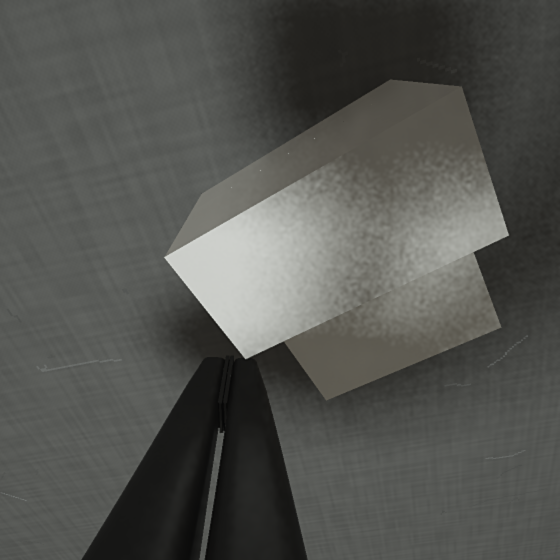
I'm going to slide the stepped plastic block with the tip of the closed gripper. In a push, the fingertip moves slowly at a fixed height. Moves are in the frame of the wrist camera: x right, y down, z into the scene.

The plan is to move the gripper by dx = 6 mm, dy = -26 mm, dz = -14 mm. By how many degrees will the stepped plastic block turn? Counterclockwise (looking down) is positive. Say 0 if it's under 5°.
-20

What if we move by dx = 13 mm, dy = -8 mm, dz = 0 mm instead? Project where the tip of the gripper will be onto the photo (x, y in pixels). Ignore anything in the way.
(277, 339)

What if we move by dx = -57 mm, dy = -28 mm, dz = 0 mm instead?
(22, 269)

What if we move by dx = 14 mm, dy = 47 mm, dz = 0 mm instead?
(280, 542)

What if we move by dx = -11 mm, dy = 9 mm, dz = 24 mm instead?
(206, 379)

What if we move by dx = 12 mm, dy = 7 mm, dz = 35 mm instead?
(275, 368)
